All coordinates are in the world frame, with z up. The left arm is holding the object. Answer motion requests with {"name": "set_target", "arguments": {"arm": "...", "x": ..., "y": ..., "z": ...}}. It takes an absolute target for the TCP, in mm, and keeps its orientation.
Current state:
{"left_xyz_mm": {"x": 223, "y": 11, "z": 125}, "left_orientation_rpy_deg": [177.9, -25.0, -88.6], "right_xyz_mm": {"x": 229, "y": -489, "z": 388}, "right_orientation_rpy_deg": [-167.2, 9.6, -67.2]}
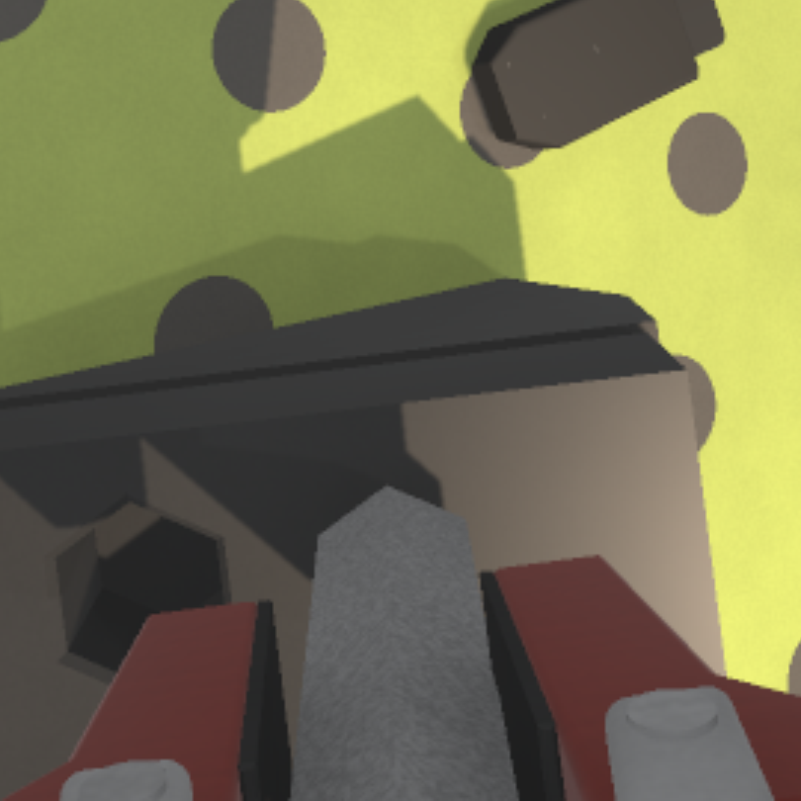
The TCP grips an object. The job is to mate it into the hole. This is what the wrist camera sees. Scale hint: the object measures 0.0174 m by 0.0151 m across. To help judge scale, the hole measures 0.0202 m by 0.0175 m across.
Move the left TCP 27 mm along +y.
{"name": "set_target", "arguments": {"arm": "left", "x": 223, "y": 38, "z": 125}}
